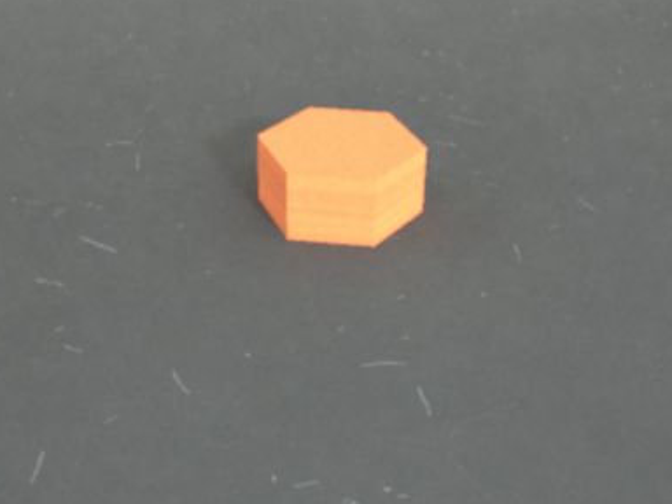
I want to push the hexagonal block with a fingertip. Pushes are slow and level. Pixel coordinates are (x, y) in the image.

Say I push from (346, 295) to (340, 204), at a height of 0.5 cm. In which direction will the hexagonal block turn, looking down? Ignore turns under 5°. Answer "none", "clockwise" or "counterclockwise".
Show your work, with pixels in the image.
In the image, it goes mostly up.
The center of mass is at (340, 173). Projected to the push's height, it's at (340, 190).
The push's line passes through the center of mass.
Pushing up, through the center of mass, slides it with almost no turn.
Answer: none
